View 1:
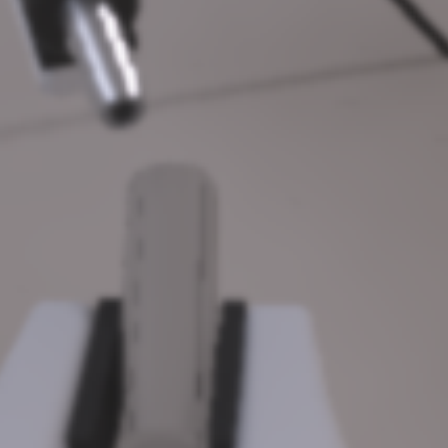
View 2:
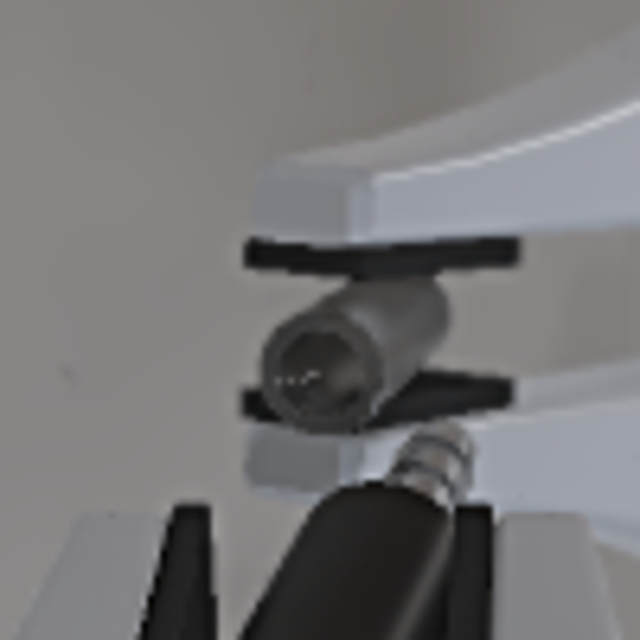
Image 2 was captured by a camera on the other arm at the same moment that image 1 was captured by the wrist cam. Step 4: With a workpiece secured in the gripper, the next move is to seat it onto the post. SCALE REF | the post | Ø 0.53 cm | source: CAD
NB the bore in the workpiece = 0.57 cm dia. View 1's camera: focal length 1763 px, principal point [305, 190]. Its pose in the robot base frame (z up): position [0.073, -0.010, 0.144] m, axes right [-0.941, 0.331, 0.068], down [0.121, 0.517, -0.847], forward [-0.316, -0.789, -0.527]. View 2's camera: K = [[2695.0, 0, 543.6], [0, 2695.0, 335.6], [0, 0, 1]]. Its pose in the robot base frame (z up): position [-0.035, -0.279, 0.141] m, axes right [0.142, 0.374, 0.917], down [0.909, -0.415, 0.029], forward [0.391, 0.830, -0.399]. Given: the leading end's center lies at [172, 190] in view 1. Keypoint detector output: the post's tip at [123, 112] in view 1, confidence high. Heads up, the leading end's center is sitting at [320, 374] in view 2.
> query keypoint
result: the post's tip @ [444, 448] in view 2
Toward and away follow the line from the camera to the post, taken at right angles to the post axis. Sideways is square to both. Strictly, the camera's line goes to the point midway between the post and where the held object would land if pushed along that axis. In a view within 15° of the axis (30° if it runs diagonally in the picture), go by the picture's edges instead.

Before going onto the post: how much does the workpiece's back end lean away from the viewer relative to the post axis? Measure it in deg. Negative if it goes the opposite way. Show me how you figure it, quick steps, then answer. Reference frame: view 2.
Leading end at [320, 374]
20 mm back along its center line: [375, 331]
If it were straight, that would be at [395, 254]
The difference has a component of 71.3 px away from the viewer
At about 12.41 px/mm, that's 71.3 / 12.41 = 5.7 mm
Its back end leans asin(5.7 / 20) = 17° that way, so its leading end points toward the viewer
=> 17

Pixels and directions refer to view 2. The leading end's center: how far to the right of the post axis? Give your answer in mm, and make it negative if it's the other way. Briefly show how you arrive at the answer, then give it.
Leading end at [320, 374], post at [444, 448]
Gap along the axis ≈ 2.3 mm
Pushed straight on, it lands at [310, 389]
Its miss has a component of 145.2 px to the left
Scale that way ≈ 15.75 px/mm
Offset = 145.2 / 15.75 = 9.2 mm
=> -9.2
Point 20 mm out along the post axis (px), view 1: [183, 270]
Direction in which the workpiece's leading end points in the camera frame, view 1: [-0.02, -0.75, 0.66]
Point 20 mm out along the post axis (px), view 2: [508, 319]
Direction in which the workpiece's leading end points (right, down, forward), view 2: [-0.12, 0.14, -0.98]
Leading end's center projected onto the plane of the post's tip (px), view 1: [166, 173]

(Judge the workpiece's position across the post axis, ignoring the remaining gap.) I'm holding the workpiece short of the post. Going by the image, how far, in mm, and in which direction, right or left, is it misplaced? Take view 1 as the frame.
1.6 mm, right
